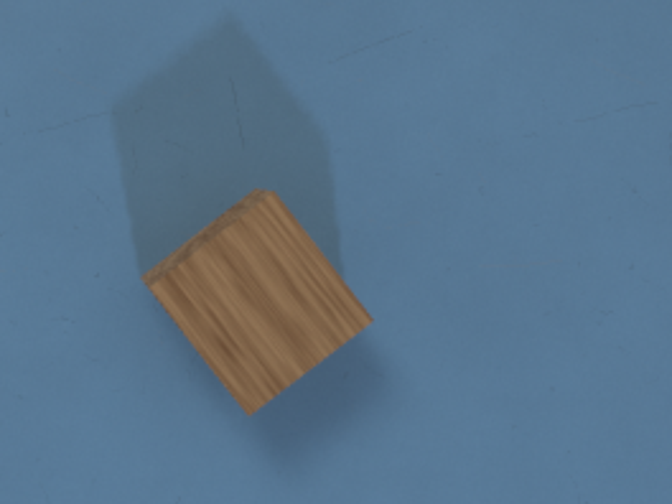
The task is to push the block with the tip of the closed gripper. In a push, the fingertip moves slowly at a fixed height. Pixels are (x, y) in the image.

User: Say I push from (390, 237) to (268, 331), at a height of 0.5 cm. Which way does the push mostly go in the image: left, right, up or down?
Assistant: left

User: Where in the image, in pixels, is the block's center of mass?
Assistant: (252, 298)

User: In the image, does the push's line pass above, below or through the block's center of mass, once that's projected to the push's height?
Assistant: Below it

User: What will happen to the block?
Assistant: It slides, and turns clockwise by about 50° (seen from above).
